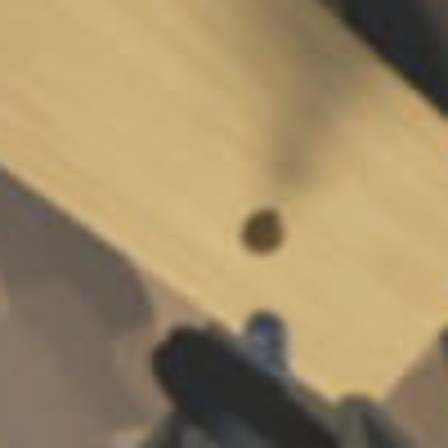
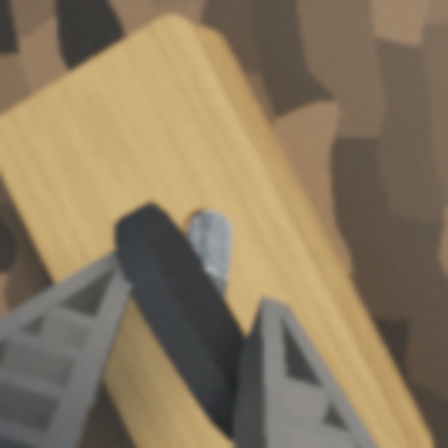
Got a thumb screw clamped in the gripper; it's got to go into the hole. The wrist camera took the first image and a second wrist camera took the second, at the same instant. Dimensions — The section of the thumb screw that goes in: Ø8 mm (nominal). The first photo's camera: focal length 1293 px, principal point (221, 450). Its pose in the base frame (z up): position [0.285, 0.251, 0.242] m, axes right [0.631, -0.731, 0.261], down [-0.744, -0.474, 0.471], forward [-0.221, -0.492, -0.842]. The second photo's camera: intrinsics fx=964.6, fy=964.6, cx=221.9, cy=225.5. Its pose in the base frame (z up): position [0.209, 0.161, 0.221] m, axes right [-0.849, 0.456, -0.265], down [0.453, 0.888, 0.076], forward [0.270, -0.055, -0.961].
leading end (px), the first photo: (263, 331)
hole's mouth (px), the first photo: (263, 232)
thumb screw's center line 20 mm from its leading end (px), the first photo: (264, 371)
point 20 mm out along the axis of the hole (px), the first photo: (298, 271)
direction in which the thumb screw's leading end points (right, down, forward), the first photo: [0.03, -0.38, 0.92]
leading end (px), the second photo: (210, 231)
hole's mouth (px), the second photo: (202, 230)
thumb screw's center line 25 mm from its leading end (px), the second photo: (203, 279)
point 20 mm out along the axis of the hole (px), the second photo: (172, 238)
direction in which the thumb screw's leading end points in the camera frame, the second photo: [0.03, -0.29, 0.96]
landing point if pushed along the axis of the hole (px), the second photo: (250, 219)
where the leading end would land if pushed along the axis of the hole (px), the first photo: (217, 268)
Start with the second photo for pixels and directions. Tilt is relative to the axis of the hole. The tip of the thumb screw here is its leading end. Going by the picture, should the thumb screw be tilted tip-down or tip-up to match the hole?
tip-down
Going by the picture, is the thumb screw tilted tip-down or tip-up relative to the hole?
tip-up
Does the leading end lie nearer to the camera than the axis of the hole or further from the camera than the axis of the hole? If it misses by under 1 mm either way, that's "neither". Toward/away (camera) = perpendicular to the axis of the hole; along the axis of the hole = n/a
nearer
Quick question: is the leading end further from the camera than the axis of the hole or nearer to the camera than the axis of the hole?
nearer
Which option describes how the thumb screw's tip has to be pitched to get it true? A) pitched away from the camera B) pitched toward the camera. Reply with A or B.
B
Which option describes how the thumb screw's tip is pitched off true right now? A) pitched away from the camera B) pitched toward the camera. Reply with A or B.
A
